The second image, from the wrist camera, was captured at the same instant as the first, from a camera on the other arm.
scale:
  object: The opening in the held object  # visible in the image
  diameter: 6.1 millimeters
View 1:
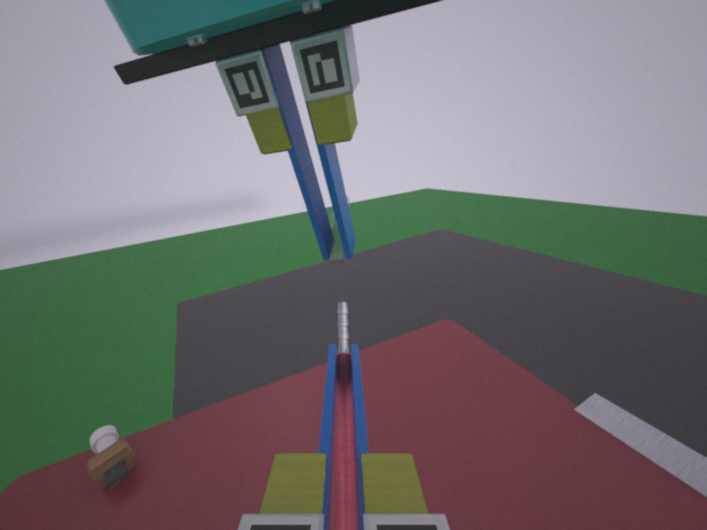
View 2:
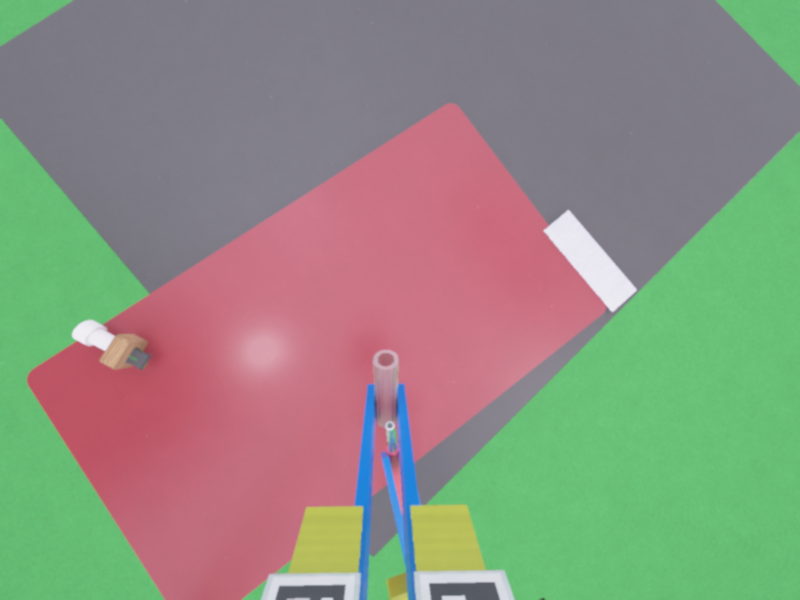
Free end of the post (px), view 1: [342, 303]
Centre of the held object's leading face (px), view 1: [337, 262]
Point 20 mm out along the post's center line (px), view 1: [342, 266]
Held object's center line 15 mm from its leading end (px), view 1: [339, 236]
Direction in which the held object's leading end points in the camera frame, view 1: [-0.05, 0.92, -0.38]
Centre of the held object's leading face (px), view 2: [386, 418]
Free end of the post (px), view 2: [389, 425]
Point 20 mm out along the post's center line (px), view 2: [387, 404]
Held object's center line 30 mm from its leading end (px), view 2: [385, 375]
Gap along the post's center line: 20.1 mm
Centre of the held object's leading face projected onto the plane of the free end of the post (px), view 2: [389, 439]
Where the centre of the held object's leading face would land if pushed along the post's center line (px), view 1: [338, 300]
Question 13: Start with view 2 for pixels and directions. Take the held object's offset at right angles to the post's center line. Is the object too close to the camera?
Yes.
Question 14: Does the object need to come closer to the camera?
No.
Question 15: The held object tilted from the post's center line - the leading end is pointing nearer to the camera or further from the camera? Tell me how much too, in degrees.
Nearer, 1°
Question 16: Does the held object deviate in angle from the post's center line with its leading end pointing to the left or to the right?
Left
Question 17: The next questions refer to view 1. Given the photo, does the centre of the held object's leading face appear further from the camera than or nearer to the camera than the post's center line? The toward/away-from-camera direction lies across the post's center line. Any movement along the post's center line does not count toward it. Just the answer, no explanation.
Nearer
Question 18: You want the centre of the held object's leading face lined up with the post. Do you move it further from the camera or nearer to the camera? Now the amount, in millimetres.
Further, 6.5 mm
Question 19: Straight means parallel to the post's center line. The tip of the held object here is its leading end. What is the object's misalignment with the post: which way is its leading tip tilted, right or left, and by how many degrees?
Left, 4 degrees
